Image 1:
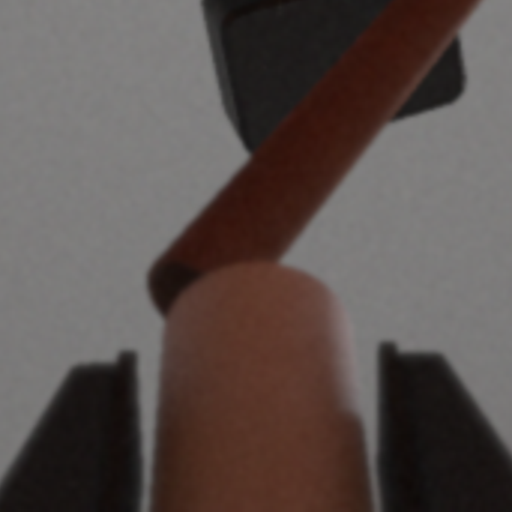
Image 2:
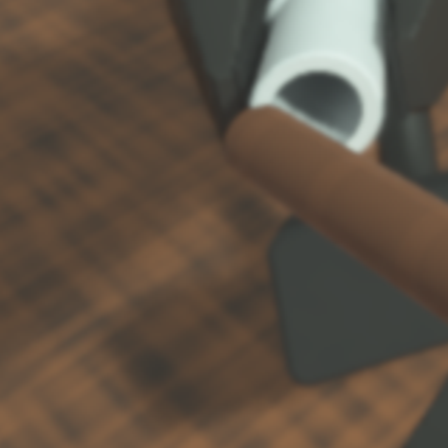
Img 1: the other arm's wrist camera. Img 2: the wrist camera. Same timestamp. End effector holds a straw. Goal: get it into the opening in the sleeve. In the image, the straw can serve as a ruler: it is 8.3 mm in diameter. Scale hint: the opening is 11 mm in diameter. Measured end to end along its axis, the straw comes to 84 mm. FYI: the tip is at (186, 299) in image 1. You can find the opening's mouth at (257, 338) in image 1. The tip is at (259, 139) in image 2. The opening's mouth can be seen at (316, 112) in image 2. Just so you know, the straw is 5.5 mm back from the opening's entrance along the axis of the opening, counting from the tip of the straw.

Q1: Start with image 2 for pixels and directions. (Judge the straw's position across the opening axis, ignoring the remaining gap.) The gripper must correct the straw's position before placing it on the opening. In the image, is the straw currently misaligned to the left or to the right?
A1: To the left
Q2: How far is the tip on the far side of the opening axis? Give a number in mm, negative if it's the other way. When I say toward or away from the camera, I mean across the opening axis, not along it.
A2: +2
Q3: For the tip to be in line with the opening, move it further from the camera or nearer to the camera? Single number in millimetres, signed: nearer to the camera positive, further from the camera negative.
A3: +2
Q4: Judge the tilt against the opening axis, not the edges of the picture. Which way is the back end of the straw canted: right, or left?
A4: It's canted right.
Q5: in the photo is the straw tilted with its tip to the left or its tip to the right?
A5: left
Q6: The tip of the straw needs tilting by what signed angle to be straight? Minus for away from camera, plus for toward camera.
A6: +10.8°
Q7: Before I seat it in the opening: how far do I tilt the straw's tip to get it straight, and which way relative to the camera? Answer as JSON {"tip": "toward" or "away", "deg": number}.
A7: {"tip": "toward", "deg": 10.8}
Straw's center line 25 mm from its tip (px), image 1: (320, 141)
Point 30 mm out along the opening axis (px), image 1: (252, 127)
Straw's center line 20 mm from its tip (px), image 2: (343, 194)
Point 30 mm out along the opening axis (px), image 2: (294, 241)
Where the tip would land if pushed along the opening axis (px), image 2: (264, 119)
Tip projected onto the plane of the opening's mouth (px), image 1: (184, 347)
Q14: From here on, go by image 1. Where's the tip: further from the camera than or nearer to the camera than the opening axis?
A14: Further
